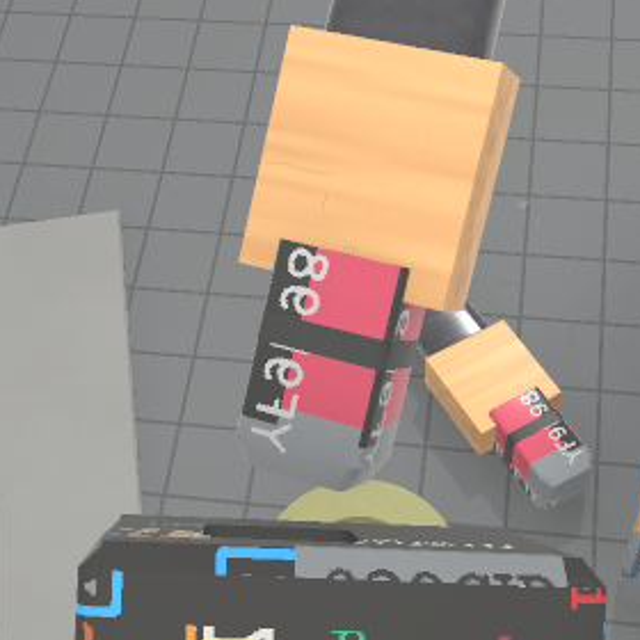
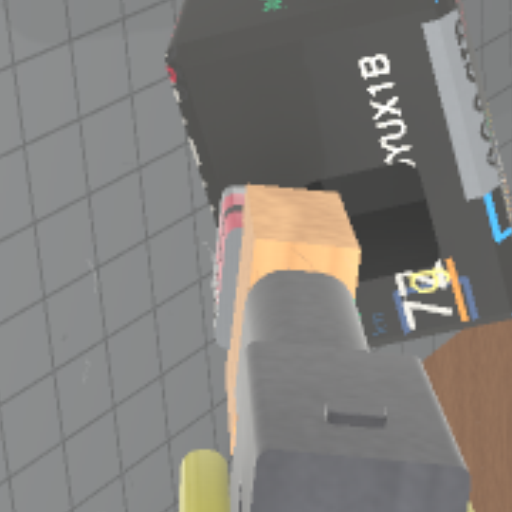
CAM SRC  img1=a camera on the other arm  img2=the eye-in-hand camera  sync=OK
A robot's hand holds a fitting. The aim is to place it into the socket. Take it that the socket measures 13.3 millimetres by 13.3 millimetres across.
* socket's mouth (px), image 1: [279, 533]
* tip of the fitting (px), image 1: [308, 472]
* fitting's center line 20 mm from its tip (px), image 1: [356, 265]
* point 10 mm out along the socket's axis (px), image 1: [284, 418]
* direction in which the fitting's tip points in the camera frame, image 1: [-0.22, 0.96, 0.15]
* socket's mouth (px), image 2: [371, 225]
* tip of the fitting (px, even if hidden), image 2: [272, 239]
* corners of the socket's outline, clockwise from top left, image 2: [297, 185], [415, 158], [443, 264], [328, 288]
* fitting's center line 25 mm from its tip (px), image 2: [285, 305]
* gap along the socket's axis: 5.0 mm
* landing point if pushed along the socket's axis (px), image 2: [275, 220]
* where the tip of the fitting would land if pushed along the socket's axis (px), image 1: [306, 525]

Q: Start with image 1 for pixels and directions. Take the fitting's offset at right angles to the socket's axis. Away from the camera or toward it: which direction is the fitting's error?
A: Away from the camera.

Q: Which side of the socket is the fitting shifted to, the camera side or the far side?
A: The far side, 10.4 mm.

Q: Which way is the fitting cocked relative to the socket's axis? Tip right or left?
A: left

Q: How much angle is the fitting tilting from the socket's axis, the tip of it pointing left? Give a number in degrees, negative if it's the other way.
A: 11

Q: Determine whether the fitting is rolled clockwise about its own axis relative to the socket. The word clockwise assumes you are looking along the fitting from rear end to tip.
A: yes

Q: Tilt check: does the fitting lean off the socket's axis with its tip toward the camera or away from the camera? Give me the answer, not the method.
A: away
